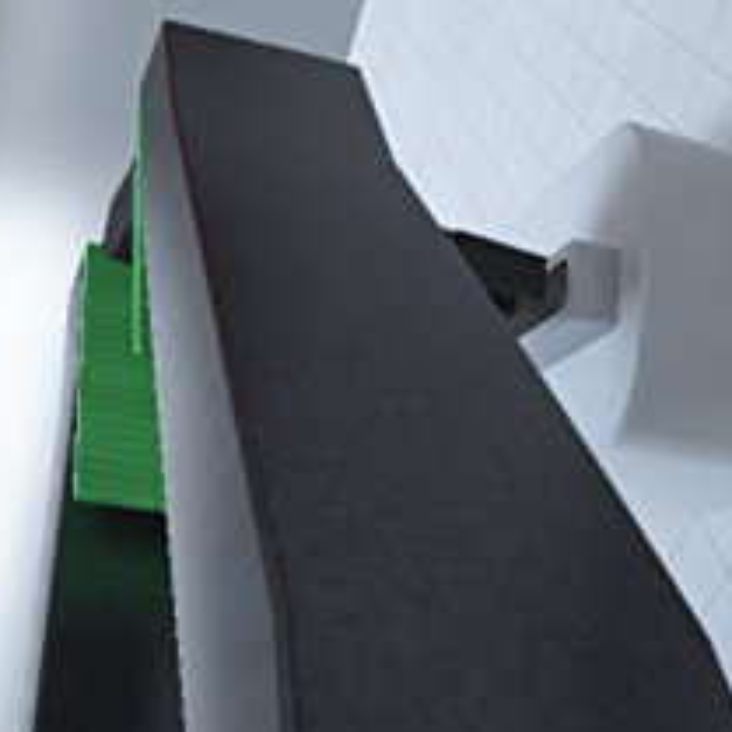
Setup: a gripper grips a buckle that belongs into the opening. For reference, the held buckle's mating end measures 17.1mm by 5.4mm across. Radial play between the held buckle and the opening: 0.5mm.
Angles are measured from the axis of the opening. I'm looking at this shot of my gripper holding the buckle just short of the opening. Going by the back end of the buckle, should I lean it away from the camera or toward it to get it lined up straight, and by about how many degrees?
Away from the camera, 6°
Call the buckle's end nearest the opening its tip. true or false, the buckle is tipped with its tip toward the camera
false
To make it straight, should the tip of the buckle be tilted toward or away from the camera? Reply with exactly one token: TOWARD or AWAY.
TOWARD
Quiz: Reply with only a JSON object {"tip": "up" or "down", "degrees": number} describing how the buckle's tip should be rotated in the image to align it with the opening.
{"tip": "up", "degrees": 3}
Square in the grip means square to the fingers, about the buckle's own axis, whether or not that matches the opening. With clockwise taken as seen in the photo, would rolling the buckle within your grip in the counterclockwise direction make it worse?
No
